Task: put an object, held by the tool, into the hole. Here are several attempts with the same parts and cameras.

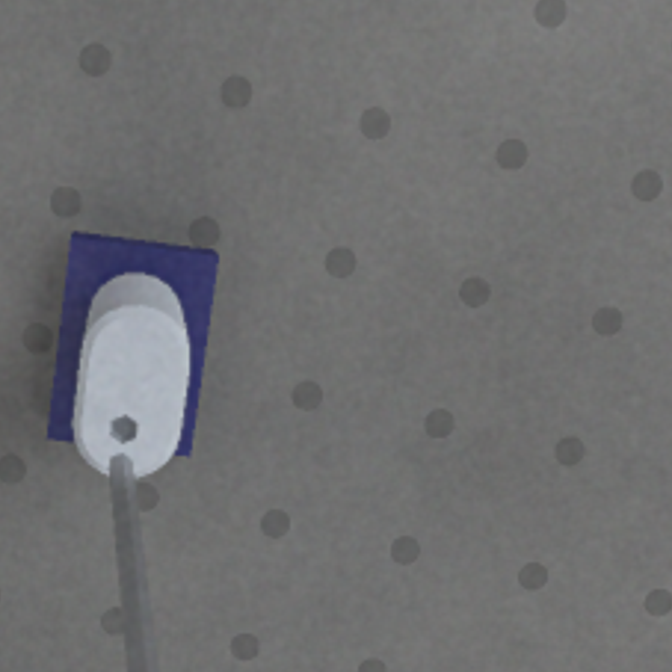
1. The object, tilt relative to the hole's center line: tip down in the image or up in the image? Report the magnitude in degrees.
Up, 10.3 deg
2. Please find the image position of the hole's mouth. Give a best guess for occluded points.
(123, 429)
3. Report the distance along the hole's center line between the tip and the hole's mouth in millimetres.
Can't tell exactly when looking along the axis: roughly 2 to 23 mm. A look from the side would settle it.

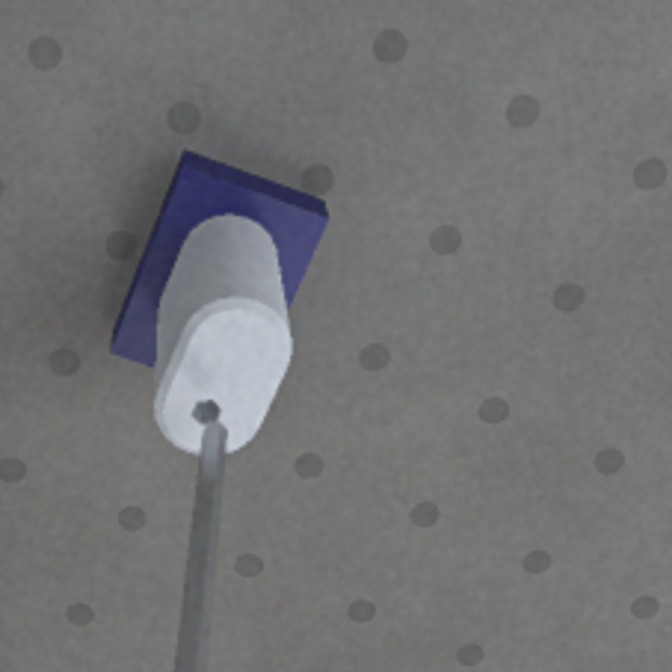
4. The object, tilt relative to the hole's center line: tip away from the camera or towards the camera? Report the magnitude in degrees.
0.0 deg
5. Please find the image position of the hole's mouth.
(206, 412)
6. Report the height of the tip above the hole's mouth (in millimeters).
7.0 mm

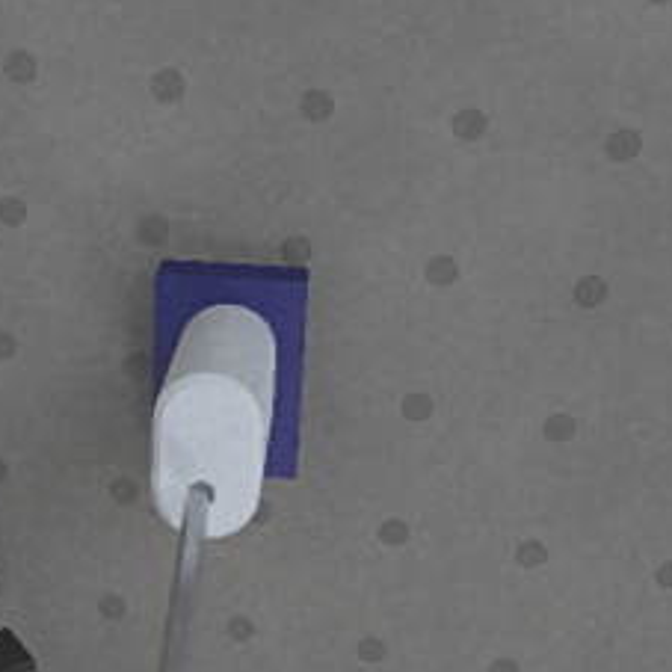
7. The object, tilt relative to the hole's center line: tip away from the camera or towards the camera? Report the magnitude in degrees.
Away, 2.8 deg
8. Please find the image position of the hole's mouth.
(201, 493)
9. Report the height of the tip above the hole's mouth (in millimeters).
4.9 mm

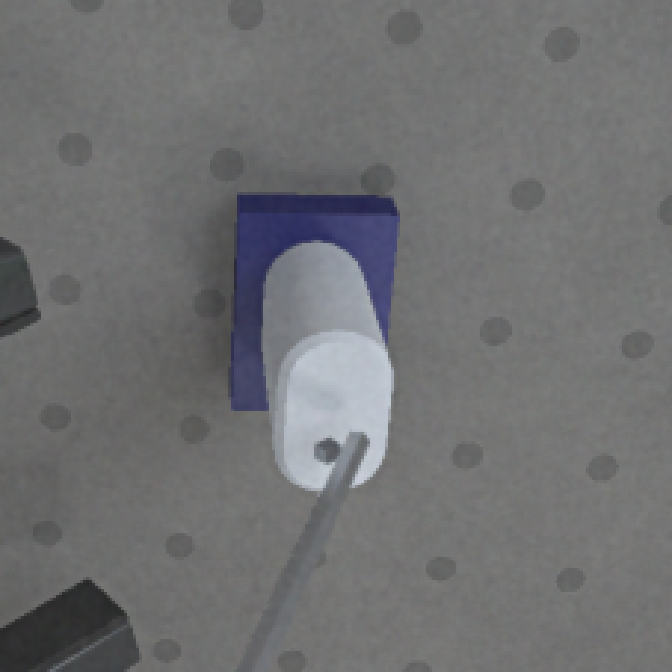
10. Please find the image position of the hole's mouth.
(327, 451)
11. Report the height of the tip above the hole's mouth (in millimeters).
5.5 mm

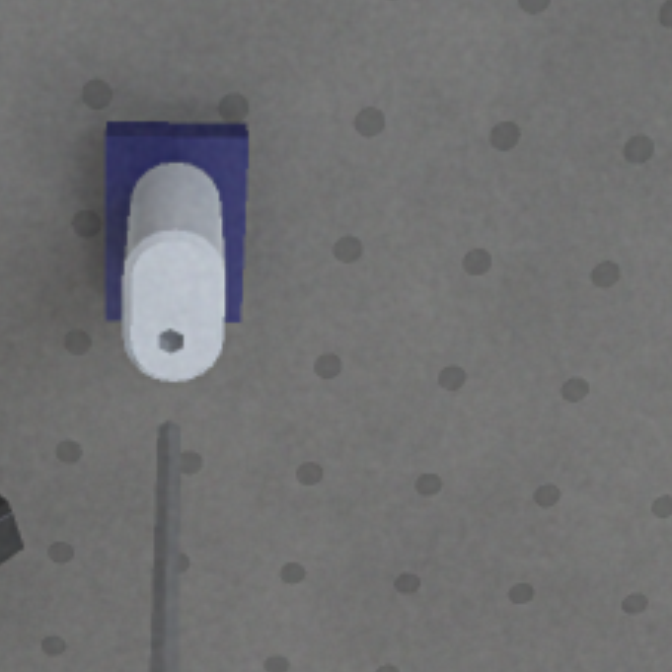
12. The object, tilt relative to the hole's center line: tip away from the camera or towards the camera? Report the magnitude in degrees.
0.0 deg
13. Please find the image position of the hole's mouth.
(170, 341)
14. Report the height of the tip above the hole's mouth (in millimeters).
28.0 mm

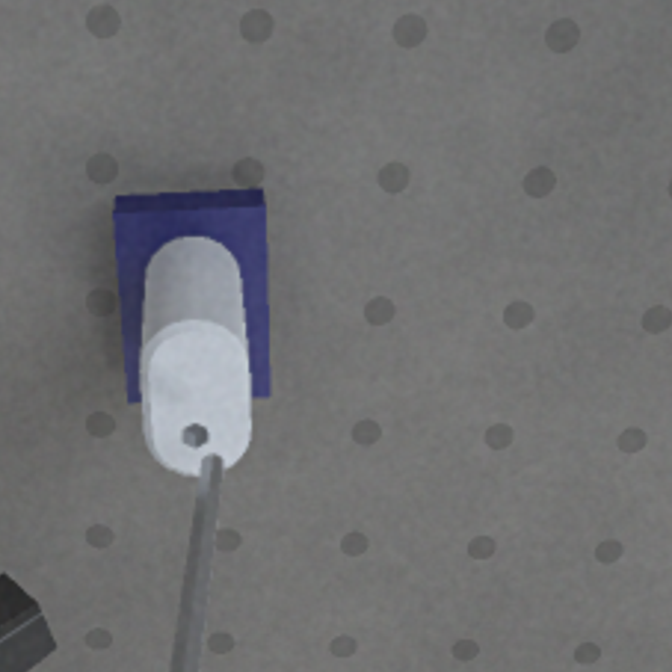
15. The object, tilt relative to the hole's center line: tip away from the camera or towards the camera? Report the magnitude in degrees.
Away, 4.2 deg
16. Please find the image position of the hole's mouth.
(195, 435)
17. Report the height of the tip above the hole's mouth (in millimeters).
10.5 mm

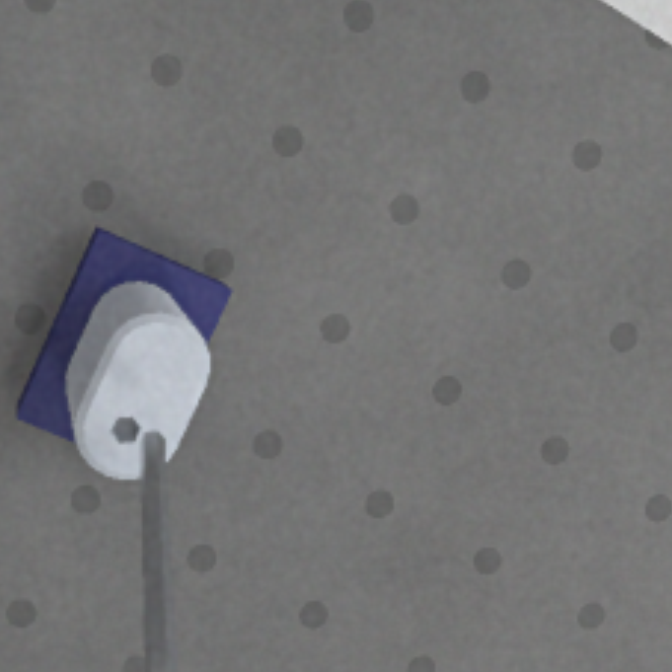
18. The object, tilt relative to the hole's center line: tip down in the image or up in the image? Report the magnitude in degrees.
Up, 13.7 deg
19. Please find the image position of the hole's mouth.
(125, 430)
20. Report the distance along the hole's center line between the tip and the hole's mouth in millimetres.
Can't tell exactly when looking along the axis: roughly 5 to 25 mm. A look from the side would settle it.
